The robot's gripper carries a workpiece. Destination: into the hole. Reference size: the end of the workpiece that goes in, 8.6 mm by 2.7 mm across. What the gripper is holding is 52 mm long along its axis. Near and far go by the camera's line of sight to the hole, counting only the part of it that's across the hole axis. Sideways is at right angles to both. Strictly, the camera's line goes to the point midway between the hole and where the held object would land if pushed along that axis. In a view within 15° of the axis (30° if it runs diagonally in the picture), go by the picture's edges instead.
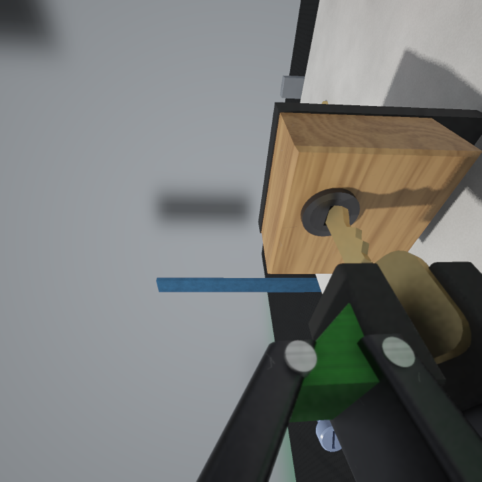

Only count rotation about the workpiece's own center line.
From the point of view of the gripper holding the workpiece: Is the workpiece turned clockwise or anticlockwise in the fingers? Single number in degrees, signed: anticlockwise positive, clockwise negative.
-27
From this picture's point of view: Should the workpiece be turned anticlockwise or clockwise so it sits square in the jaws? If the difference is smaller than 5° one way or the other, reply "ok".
anticlockwise
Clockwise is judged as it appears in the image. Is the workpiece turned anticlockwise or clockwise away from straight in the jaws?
clockwise
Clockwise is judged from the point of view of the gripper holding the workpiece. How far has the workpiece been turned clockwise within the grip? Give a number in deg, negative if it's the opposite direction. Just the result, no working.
27
